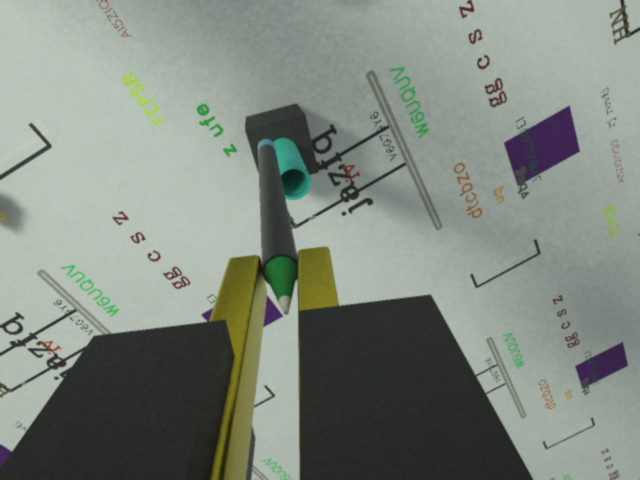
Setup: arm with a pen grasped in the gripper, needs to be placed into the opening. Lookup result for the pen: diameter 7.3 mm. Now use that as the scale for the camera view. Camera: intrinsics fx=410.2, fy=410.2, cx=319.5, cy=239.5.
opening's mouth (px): [293, 183]
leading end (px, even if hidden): [266, 146]
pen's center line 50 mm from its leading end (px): [270, 179]
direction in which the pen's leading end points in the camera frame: [-0.14, -0.42, 0.90]
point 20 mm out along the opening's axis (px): [297, 198]
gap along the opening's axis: 1.3 mm
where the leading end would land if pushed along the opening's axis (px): [266, 146]
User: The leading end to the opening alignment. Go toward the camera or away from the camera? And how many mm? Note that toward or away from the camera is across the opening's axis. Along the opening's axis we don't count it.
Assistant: away, 19.3 mm
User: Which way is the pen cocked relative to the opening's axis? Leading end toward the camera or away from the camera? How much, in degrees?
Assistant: away, 1 deg
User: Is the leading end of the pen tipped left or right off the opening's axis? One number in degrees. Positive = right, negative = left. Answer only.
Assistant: 0
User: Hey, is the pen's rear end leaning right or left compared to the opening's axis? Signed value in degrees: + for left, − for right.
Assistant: 0
